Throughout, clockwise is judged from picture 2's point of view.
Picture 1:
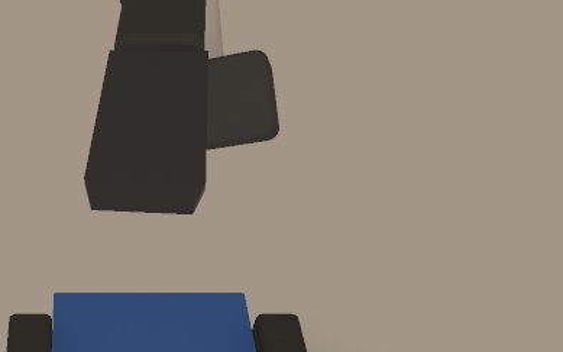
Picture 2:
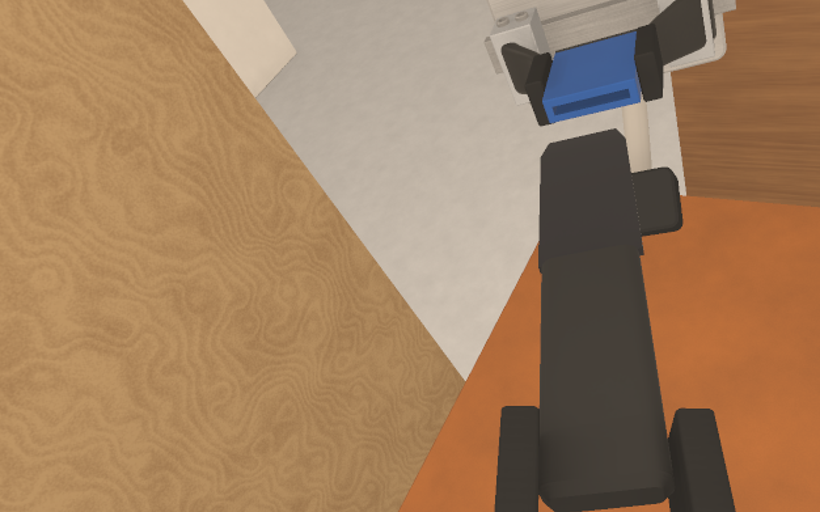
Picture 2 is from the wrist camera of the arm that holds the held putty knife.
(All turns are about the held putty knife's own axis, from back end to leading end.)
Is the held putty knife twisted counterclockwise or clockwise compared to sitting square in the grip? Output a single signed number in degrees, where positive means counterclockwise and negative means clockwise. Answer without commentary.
+14.6
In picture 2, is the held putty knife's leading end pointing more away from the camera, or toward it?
away
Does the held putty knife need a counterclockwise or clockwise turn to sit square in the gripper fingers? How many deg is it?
14.6° clockwise
